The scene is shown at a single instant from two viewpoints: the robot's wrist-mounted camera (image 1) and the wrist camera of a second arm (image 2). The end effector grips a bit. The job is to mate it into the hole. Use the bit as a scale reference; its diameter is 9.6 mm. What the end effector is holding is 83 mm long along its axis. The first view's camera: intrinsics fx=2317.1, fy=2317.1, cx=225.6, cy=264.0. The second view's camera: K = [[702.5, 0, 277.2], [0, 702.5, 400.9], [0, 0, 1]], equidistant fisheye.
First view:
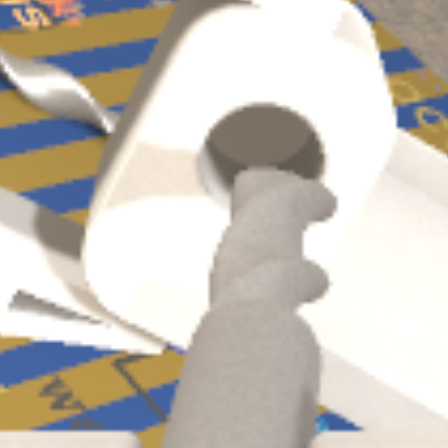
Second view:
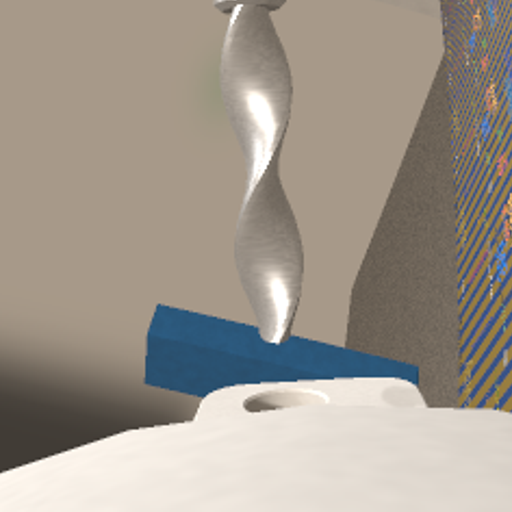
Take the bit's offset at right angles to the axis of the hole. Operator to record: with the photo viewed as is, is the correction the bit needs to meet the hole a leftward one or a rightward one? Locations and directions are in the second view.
Rightward
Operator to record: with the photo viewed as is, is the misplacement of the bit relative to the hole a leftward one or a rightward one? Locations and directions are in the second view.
Leftward
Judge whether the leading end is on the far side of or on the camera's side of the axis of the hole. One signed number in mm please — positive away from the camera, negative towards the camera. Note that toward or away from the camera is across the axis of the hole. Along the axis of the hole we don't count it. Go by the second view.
2
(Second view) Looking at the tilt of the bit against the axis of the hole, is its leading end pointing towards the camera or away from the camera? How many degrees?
5° away
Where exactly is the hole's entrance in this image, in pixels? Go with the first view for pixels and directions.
(261, 166)
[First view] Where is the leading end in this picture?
(285, 195)
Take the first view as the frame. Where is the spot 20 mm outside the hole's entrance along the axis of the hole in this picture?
(265, 230)
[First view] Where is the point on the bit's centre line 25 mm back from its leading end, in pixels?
(270, 274)
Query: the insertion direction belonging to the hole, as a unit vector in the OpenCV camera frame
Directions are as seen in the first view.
[0.00, -0.31, 0.95]
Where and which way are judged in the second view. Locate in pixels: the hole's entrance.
(285, 401)
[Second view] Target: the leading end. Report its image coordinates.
(274, 333)
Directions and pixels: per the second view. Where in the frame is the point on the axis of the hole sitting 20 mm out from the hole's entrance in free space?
(276, 264)
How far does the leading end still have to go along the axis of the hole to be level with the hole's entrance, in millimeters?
10 mm
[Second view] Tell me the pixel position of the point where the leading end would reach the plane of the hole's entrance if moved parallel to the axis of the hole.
(279, 398)
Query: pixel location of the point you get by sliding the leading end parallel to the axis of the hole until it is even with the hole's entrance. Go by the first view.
(282, 165)
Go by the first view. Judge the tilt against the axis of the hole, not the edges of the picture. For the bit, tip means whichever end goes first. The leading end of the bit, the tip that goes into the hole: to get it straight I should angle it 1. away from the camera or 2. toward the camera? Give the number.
2
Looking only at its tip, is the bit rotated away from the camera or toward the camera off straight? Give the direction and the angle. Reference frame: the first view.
Away from the camera, 2°
